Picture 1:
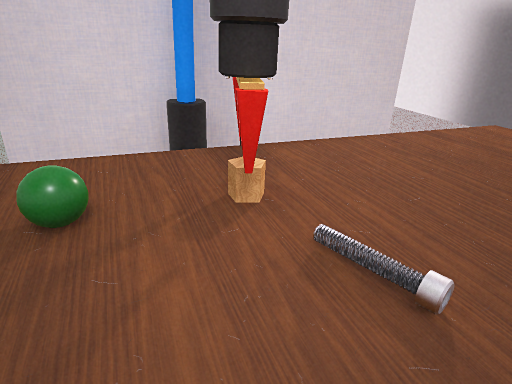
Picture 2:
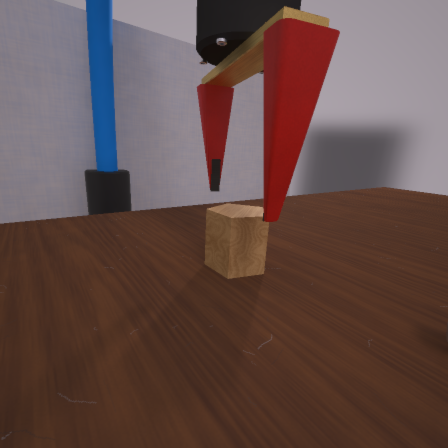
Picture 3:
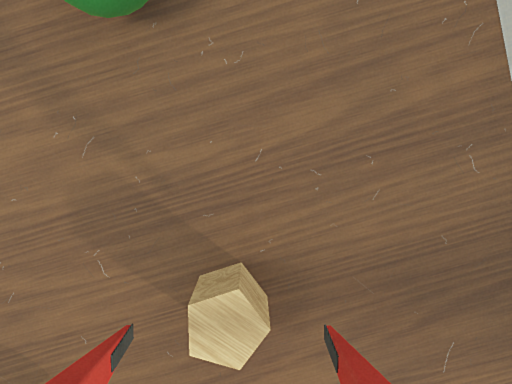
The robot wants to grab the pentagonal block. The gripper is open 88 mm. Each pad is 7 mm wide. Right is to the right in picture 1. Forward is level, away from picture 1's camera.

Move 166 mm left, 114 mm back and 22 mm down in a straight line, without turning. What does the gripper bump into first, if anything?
The ball
